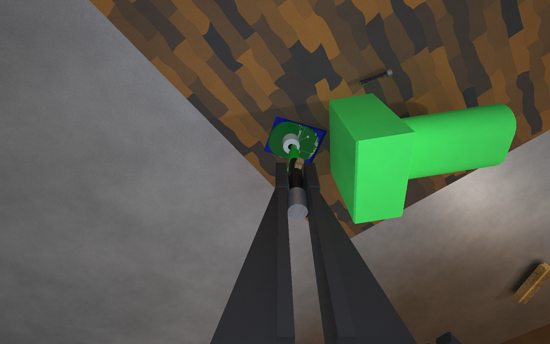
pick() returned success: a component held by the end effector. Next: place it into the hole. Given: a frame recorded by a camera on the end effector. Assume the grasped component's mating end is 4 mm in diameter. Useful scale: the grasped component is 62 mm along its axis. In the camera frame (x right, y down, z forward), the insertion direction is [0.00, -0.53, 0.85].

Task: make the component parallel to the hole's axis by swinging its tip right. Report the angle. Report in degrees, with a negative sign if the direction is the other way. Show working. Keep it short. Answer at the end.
Tip at x=293, y=147
50 mm back along its center line: x=296, y=195
If it were straight, that would be at x=299, y=193
The difference has a component of 2.6 px left
At about 2.0 px/mm, that's 2.6 / 2.0 = 1.3 mm
Its tail end leans asin(1.3 / 50) = 1° that way, so its tip points right
Answer: -1
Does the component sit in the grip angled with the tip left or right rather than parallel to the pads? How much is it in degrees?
right, 1°
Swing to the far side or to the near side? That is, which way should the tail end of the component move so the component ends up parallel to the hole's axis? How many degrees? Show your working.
If it were straight, the component would be seen about 28° from end-on
It's seen about 29° from end-on
Its tail end leans 29 - 28 = 1° to the far side, so its tip points to the near side
Answer: near side, 1°
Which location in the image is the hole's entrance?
x=291, y=146
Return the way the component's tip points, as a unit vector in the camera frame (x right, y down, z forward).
[0.02, -0.56, 0.83]
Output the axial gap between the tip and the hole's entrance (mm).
0.3 mm
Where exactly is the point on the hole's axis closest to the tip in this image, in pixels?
x=291, y=147
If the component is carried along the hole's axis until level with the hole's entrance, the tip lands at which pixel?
x=293, y=146
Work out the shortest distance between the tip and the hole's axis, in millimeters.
1.4 mm
